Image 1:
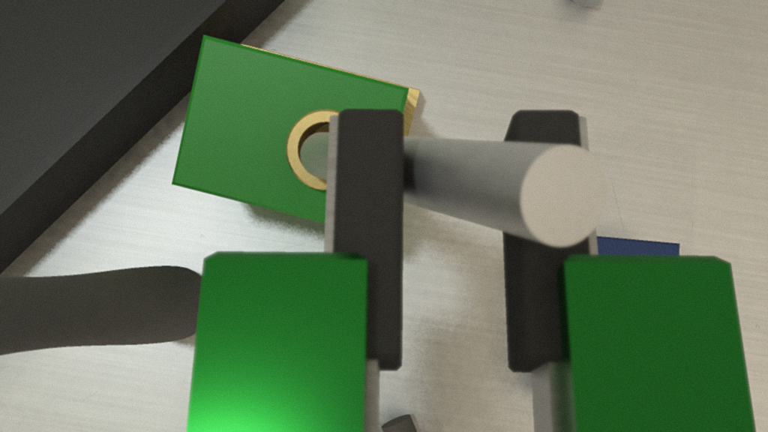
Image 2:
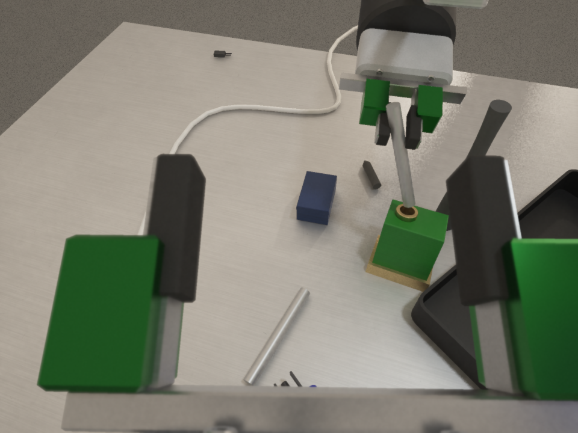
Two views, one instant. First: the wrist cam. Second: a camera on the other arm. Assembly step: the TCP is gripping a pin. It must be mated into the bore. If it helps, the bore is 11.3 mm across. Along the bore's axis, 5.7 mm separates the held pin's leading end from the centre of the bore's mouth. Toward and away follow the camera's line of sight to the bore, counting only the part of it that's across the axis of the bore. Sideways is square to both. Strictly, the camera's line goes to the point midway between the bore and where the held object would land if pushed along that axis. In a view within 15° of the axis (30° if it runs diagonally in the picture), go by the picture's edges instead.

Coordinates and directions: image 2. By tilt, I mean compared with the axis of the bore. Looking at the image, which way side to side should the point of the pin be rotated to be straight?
Left

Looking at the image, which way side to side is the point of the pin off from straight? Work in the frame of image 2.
Right
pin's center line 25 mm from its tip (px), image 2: x=404, y=176
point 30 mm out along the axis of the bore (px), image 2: x=418, y=177
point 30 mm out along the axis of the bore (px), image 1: x=305, y=154
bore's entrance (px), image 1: x=325, y=149
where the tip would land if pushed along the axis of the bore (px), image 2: x=407, y=209
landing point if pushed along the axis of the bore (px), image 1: x=325, y=154
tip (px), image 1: x=322, y=155

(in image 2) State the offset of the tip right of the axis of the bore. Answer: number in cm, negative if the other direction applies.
-0.02
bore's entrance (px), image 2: x=407, y=210
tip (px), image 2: x=409, y=203

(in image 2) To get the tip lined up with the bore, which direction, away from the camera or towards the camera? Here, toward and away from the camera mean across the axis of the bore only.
towards

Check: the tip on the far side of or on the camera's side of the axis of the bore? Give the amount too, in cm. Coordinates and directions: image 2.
far side, 0.08 cm
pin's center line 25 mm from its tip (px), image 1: x=363, y=162
